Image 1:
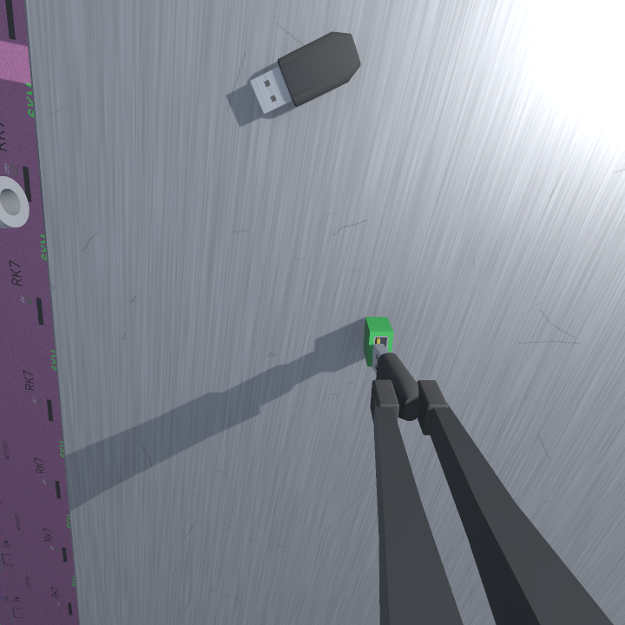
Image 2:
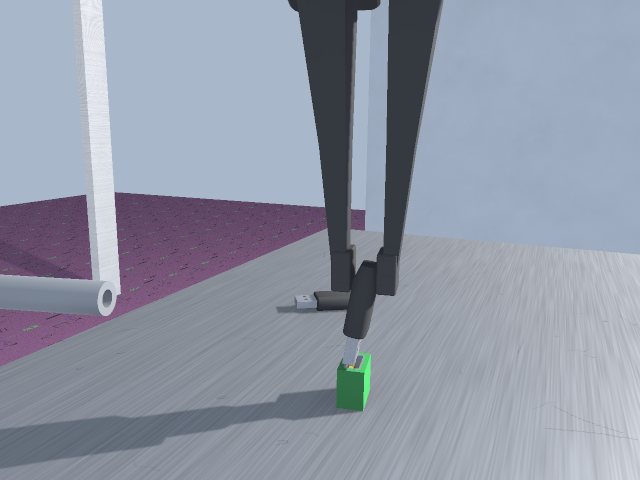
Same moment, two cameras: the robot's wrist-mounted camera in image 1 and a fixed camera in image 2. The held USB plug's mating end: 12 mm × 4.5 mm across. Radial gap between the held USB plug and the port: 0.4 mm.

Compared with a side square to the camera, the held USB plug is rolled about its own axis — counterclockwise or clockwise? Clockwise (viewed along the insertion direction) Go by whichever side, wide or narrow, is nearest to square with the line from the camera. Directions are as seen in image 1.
Clockwise

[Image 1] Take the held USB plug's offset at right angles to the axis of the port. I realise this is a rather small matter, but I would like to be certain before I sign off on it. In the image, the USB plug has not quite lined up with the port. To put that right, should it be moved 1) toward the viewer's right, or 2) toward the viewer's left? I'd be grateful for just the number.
1

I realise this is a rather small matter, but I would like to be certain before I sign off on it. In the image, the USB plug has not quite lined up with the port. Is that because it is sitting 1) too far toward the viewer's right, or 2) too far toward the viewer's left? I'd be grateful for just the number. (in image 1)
2

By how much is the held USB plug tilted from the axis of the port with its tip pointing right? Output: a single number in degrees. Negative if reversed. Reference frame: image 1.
-9

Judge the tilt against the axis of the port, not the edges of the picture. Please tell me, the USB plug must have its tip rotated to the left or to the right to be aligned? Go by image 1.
To the right.

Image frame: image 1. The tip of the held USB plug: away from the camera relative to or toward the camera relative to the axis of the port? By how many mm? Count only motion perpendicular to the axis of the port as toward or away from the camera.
1.5 mm away

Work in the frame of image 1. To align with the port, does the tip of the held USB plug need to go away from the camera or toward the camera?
Toward

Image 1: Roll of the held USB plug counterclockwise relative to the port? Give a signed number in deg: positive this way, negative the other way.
0

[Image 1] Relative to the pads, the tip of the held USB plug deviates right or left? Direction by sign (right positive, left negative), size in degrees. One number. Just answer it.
-10
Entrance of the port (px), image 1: (380, 349)
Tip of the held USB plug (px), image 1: (377, 355)
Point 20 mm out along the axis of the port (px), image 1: (388, 373)
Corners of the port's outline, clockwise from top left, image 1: (375, 336), (387, 337), (384, 361), (373, 361)
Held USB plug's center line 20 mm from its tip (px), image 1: (393, 379)
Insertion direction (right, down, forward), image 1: [0.00, -0.40, 0.92]
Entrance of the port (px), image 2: (354, 361)
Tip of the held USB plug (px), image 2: (350, 359)
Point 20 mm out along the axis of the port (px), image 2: (355, 313)
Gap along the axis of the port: 1.8 mm
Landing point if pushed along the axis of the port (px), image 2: (350, 363)
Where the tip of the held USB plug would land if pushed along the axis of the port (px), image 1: (376, 353)

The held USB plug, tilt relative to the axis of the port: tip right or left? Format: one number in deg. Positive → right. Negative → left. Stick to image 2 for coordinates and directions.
-9

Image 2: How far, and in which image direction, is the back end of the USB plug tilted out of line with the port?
9° to the right
